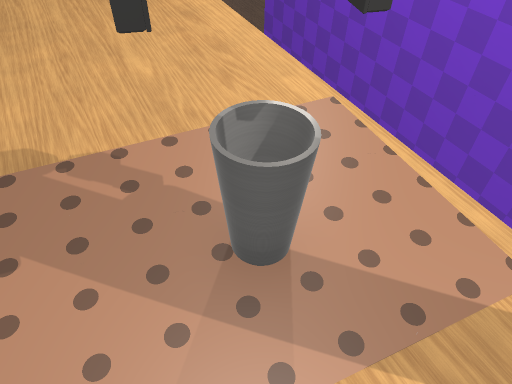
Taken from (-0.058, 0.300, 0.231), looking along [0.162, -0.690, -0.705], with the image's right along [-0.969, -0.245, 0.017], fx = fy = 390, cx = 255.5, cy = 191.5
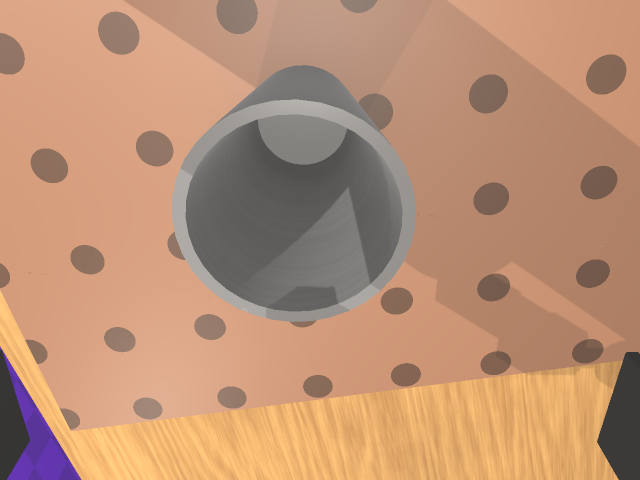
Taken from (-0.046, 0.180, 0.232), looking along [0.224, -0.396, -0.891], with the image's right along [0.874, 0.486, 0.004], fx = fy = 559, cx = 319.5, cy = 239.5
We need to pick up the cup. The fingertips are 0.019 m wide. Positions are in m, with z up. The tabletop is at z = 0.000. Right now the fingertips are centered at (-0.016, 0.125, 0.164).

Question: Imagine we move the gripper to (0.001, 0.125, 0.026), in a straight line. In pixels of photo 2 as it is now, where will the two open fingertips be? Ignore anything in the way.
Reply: (233, 158) and (476, 160)

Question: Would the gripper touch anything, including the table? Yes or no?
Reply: Yes

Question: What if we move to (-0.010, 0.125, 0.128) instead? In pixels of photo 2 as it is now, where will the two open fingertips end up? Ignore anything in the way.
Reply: (125, 289) and (553, 291)

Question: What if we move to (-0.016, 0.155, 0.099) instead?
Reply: (181, 121) and (569, 124)
